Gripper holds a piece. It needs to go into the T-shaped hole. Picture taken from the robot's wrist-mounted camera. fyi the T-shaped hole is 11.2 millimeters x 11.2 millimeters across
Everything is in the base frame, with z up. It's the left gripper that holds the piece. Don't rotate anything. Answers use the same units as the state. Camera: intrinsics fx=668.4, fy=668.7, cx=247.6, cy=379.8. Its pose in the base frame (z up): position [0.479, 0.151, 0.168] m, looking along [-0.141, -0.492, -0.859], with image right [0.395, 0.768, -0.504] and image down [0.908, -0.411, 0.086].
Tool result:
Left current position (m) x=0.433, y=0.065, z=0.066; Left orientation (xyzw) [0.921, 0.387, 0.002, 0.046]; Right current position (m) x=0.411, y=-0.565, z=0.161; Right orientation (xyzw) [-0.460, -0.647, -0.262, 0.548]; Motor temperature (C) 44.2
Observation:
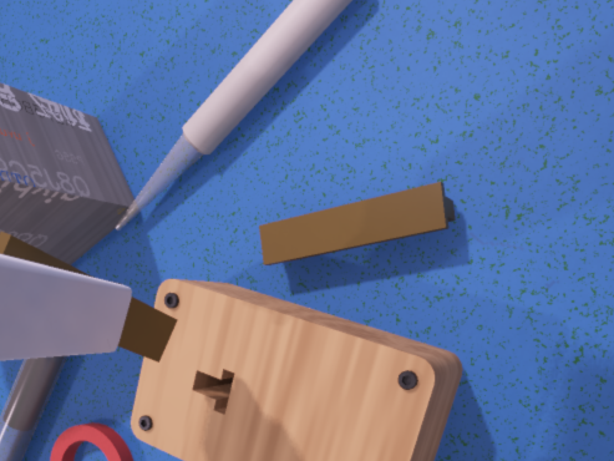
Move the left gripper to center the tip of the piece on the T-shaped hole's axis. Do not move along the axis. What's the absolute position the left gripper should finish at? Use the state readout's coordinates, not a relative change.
x=0.447, y=0.061, z=0.066
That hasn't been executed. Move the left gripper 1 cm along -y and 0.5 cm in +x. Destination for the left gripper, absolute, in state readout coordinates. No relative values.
x=0.438, y=0.055, z=0.066
